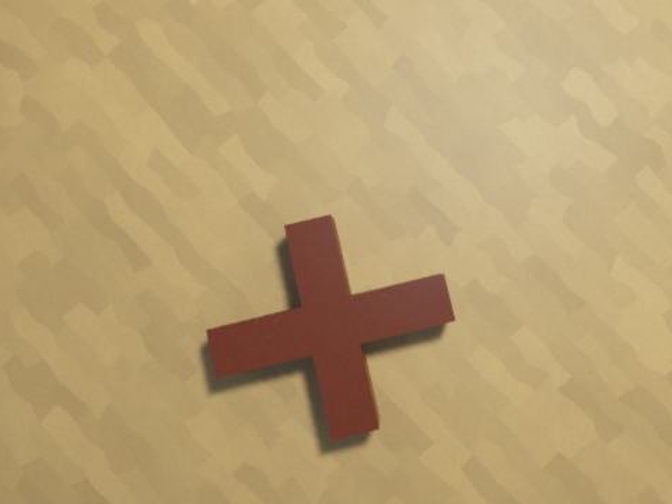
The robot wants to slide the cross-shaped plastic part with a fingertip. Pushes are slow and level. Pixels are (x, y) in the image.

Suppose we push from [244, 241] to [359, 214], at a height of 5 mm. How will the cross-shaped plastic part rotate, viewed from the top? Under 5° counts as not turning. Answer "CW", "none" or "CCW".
CW

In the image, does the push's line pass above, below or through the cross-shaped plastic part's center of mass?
Above it

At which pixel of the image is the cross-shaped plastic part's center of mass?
[333, 323]

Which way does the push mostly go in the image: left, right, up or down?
right
